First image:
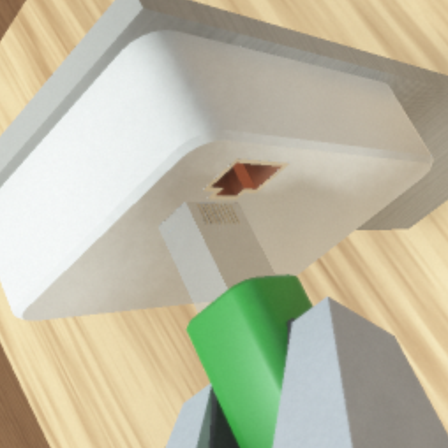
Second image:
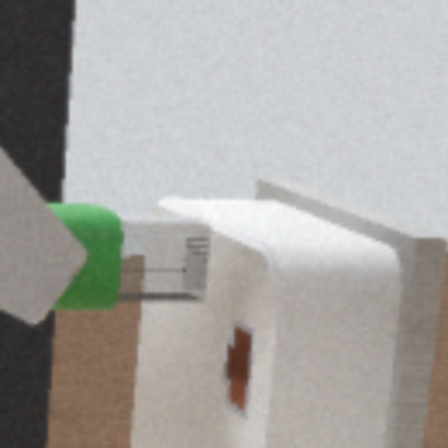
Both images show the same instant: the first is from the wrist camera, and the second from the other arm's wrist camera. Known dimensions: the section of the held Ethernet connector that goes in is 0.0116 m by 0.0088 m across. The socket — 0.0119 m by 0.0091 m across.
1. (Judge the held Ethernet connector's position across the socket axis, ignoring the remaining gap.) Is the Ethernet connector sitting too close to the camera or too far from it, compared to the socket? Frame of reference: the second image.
Too close

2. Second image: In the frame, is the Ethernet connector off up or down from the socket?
up

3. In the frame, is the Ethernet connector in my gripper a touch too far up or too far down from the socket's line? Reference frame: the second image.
up

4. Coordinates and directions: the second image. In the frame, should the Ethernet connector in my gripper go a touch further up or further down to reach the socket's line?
down
